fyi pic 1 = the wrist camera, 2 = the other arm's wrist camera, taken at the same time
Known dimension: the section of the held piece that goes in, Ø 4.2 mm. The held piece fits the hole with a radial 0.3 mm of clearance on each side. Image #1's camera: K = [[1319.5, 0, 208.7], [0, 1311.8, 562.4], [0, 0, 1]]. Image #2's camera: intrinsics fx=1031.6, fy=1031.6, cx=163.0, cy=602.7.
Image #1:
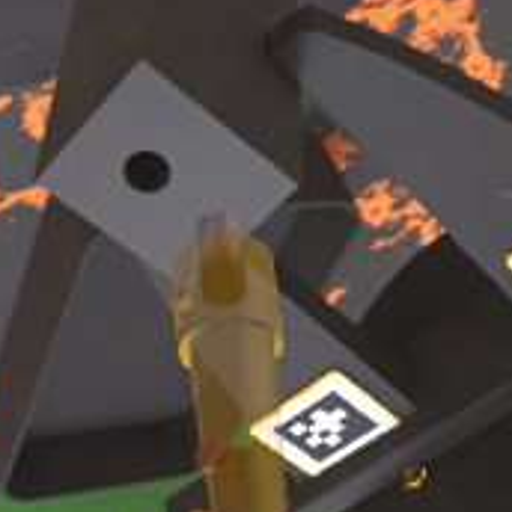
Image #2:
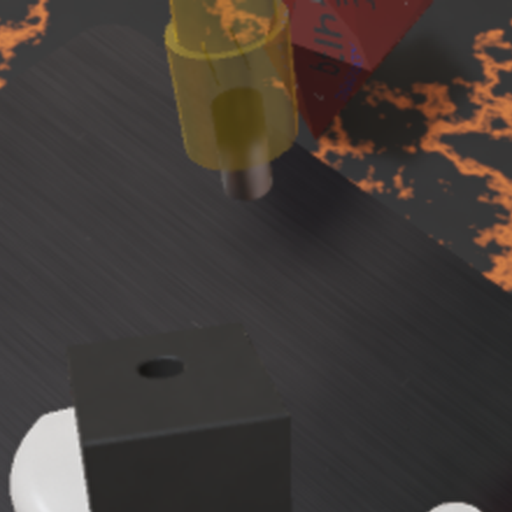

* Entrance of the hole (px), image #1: [147, 172]
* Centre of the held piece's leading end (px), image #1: [217, 225]
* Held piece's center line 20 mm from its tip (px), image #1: [237, 402]
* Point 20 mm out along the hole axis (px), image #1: [133, 281]
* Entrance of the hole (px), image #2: [161, 366]
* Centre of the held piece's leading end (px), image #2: [248, 187]
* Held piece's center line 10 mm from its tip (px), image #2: [233, 76]
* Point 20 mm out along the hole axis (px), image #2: [142, 155]
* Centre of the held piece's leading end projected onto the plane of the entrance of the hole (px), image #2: [254, 367]
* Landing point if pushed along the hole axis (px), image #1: [222, 134]
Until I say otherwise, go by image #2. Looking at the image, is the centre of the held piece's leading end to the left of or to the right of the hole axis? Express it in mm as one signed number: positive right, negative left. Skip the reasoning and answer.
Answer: 9.1
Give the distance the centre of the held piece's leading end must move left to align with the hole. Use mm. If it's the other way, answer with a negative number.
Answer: 9.1
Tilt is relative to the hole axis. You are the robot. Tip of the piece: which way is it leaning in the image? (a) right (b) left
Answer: a
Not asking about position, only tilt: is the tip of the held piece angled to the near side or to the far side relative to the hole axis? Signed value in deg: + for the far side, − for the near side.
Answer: 18.0
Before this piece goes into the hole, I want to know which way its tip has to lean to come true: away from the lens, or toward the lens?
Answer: Toward the lens
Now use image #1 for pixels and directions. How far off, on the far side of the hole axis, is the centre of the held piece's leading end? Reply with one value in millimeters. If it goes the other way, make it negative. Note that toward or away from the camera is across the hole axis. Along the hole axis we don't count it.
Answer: -5.4
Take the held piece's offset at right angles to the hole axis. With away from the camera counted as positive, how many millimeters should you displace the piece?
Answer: 5.4 mm
